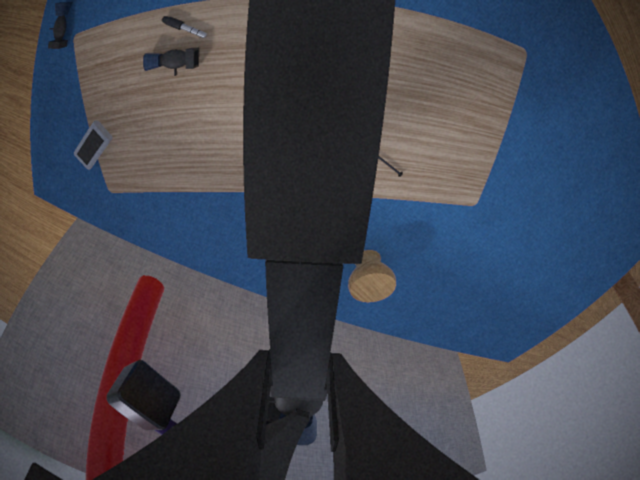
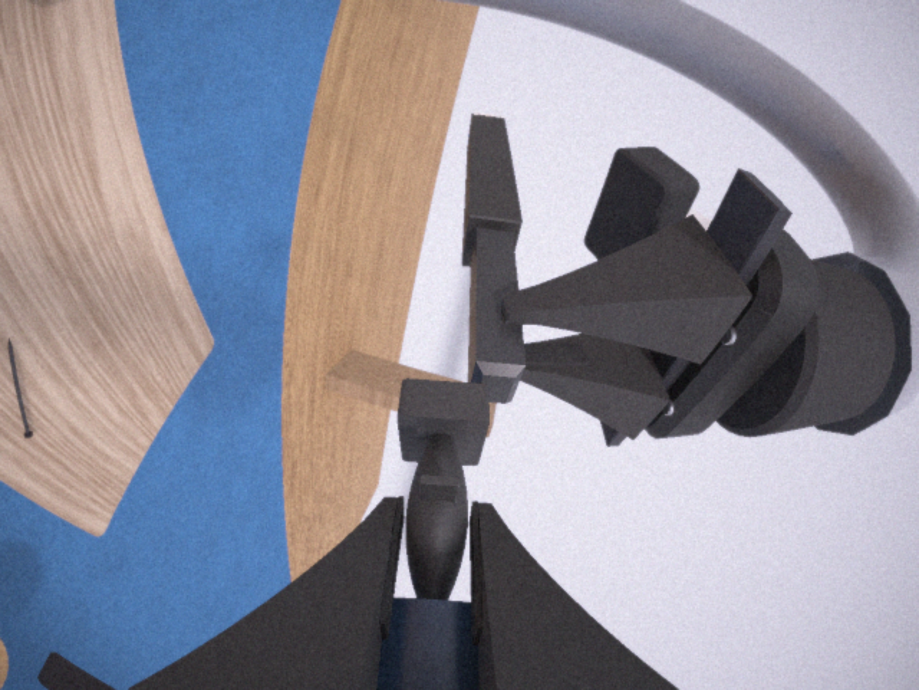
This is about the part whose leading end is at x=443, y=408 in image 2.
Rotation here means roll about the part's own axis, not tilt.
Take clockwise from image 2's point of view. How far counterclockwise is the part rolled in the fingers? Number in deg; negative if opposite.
0
